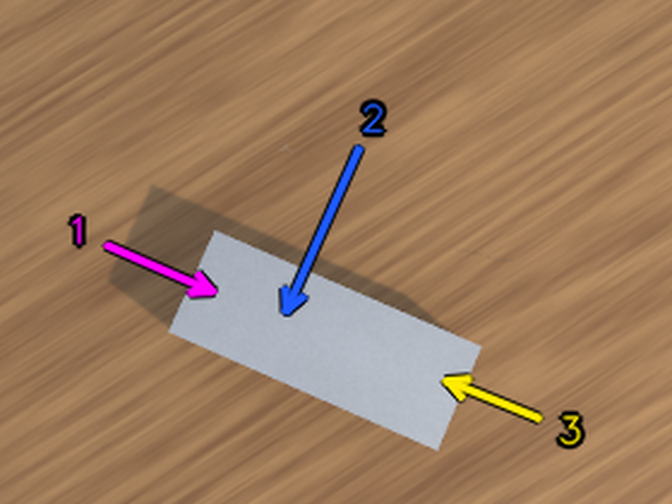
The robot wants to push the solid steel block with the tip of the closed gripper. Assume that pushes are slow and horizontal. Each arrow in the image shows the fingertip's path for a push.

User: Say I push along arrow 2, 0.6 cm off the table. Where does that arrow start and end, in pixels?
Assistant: From (358, 148) to (286, 310)

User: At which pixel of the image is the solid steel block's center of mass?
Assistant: (326, 341)

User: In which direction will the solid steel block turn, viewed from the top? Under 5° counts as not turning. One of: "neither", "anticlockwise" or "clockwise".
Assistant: anticlockwise
